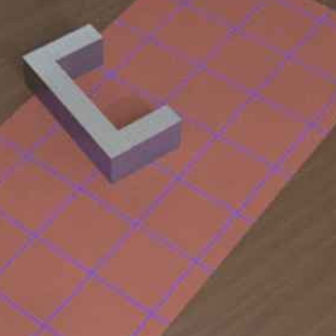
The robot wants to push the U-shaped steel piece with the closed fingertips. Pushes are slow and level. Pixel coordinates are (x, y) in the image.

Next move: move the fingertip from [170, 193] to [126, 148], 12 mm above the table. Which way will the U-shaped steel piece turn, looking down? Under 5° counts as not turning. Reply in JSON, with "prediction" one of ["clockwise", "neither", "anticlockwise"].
{"prediction": "neither"}
